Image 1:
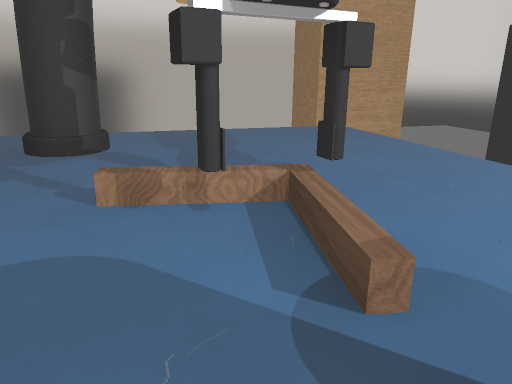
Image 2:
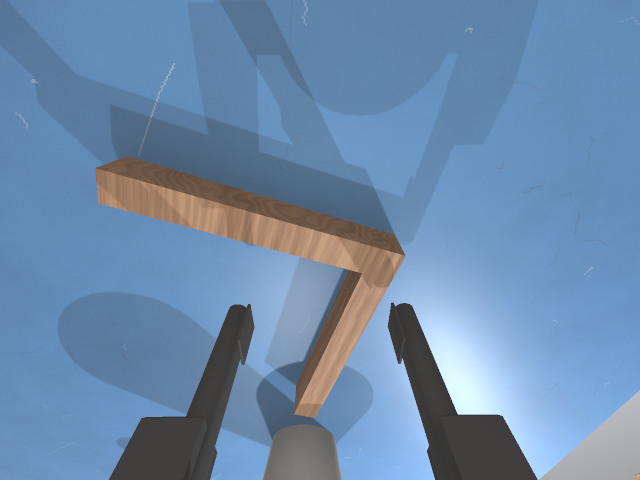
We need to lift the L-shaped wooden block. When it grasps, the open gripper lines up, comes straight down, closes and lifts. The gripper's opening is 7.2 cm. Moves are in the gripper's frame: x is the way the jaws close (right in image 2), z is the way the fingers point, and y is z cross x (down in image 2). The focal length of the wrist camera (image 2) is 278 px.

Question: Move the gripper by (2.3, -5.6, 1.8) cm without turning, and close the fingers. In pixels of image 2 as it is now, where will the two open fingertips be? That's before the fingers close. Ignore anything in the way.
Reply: (292, 202) and (441, 201)

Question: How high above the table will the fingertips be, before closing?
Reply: 1.5 cm

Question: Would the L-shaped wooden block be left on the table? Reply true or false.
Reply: true

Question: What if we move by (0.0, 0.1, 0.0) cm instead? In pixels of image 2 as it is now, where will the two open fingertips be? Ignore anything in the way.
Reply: (253, 317) and (389, 316)

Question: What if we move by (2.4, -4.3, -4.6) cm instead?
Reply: (283, 320) and (517, 318)
